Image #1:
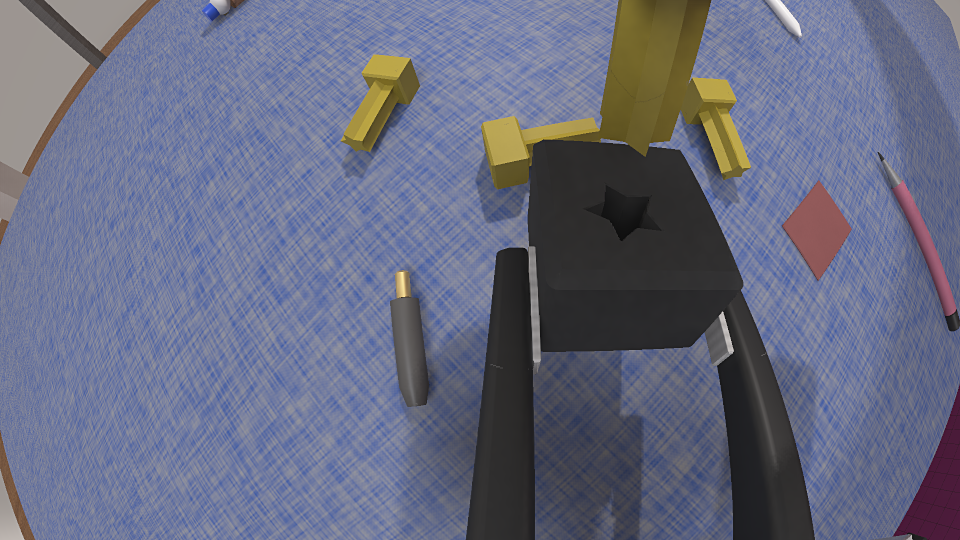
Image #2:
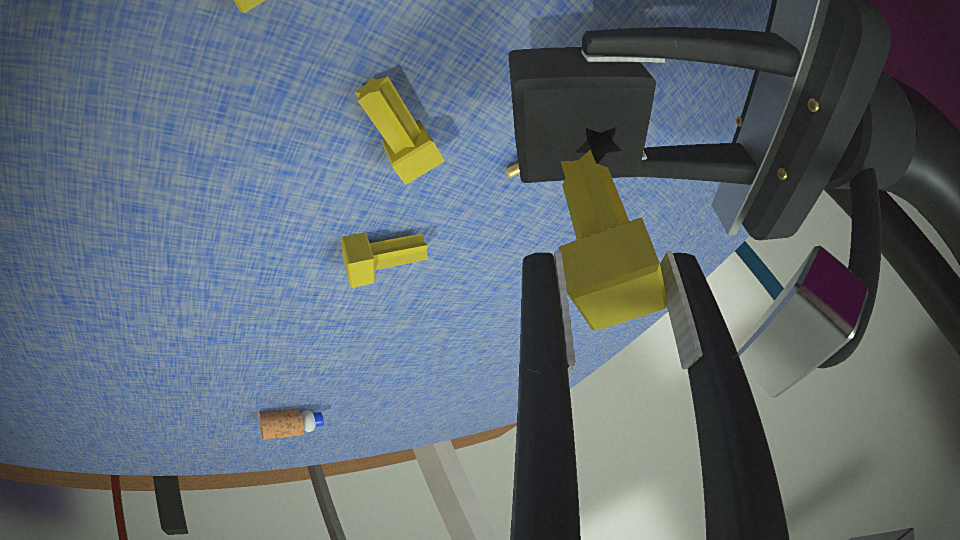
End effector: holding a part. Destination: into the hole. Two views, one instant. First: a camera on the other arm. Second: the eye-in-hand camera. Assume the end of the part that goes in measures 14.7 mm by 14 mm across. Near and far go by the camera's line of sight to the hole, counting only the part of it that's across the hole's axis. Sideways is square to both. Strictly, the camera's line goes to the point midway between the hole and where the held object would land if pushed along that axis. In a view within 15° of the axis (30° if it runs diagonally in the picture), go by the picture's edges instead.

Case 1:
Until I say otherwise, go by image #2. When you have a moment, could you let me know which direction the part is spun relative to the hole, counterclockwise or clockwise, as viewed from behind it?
Counterclockwise

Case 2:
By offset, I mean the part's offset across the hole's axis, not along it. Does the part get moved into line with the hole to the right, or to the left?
right
